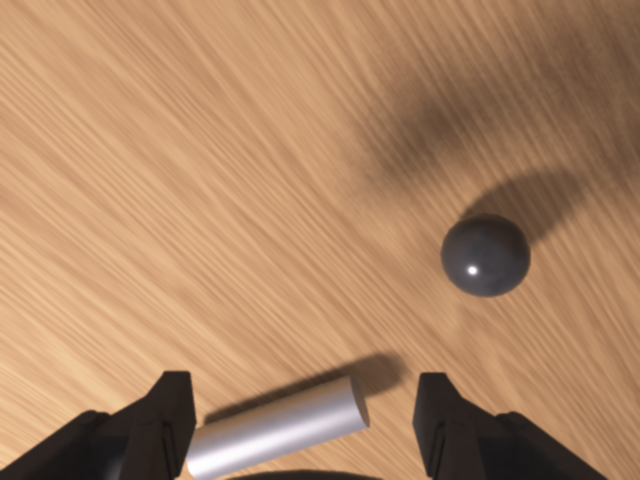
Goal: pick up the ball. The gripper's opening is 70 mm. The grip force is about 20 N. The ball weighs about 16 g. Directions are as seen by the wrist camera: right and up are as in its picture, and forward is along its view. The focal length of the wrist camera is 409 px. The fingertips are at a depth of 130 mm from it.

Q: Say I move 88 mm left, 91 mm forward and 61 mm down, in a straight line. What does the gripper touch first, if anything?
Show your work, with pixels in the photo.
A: Path of the gripper's tip: [305, 398] to [148, 446]
Height above the table: 80 mm to 19 mm
After 120 mm, a finger hits the steel rod at [248, 456].
Answer: The steel rod

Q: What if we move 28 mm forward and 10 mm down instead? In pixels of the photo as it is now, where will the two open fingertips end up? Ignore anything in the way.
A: [216, 395] and [398, 396]

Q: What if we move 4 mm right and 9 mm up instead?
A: [208, 369] and [428, 371]

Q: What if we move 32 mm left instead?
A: [93, 397] and [315, 398]

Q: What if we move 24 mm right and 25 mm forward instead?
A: [277, 372] and [462, 373]
